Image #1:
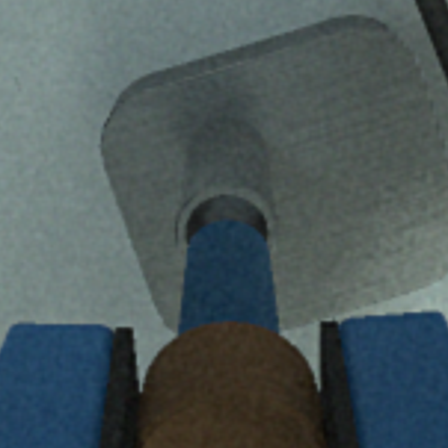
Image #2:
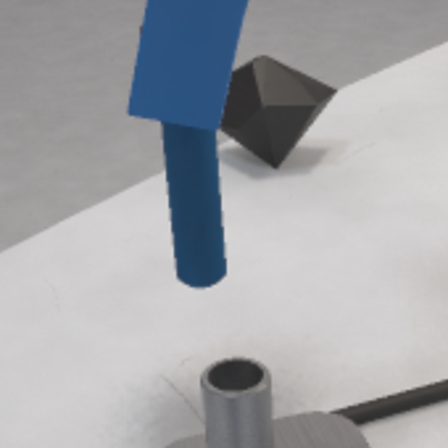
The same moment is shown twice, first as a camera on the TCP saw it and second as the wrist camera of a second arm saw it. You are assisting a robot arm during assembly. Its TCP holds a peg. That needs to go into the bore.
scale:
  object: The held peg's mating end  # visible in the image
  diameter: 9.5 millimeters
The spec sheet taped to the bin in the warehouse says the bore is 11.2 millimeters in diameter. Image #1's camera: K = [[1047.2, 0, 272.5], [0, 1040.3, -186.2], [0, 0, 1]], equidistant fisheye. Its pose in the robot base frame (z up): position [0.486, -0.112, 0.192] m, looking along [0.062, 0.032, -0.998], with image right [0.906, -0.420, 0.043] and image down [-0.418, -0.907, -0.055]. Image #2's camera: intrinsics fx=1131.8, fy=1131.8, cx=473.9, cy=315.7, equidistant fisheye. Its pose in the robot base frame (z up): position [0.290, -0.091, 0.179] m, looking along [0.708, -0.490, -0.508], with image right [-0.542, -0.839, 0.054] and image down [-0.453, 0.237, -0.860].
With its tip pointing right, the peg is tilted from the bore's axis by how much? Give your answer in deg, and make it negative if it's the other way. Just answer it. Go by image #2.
1.4
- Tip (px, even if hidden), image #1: (228, 254)
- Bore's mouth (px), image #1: (226, 233)
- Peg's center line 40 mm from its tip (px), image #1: (230, 417)
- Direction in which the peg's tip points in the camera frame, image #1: [-0.05, 0.08, 1.00]
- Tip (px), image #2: (202, 279)
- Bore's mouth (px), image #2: (235, 375)
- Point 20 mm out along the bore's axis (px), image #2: (229, 286)
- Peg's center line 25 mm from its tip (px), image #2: (191, 155)
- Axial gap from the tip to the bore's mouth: 21.5 mm
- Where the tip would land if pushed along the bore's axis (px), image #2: (210, 375)
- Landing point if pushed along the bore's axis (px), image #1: (227, 198)
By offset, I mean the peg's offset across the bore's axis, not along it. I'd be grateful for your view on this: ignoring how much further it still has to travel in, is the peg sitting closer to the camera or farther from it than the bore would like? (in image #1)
closer
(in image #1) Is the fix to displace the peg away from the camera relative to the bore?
Yes
